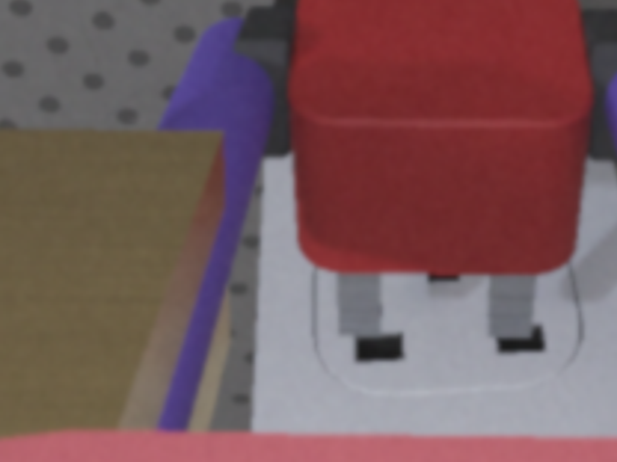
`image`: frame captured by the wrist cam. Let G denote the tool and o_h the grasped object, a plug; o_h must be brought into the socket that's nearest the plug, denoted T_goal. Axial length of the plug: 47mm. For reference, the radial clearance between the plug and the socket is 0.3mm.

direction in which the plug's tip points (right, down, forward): [0.00, 0.82, 0.58]
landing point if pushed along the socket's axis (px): (434, 320)
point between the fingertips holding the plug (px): (438, 62)

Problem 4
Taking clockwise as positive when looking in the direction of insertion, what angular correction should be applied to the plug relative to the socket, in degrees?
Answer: -4°

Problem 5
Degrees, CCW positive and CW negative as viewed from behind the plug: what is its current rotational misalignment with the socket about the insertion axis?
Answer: -4°

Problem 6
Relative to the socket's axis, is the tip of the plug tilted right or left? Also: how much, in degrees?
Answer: 2° left
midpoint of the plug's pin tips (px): (434, 277)
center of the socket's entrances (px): (444, 295)

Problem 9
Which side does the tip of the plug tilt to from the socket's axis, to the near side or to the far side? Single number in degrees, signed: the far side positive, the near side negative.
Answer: 0

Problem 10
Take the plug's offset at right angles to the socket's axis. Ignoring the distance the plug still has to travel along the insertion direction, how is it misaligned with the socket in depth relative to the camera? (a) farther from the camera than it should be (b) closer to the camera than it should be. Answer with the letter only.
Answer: b
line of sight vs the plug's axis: 41°
